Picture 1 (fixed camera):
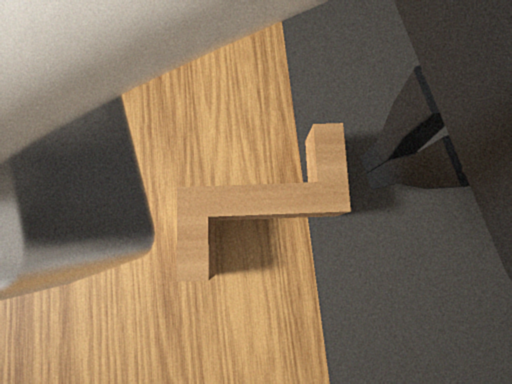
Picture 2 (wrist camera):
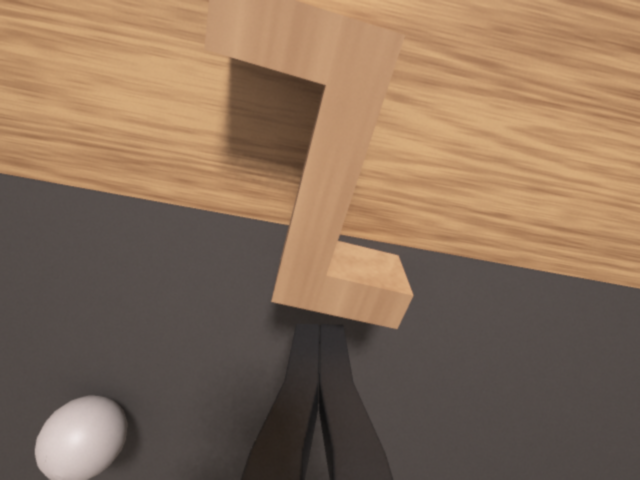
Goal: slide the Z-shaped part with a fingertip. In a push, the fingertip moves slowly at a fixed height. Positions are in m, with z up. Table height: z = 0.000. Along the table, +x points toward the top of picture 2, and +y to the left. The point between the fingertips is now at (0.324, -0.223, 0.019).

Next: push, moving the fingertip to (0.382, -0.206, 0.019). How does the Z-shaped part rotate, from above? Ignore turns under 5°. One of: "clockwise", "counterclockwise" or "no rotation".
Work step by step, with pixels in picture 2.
The push goes from (319, 339) to (269, 215).
In picture 2, it goes mostly up.
The center of mass is at (325, 178). Projected to the push's height, it's at (325, 183).
The push's line passes left of the center of mass.
Pushing up, left of the center of mass, turns it clockwise.
Answer: clockwise

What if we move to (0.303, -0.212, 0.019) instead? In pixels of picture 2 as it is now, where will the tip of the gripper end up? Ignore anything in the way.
(295, 374)
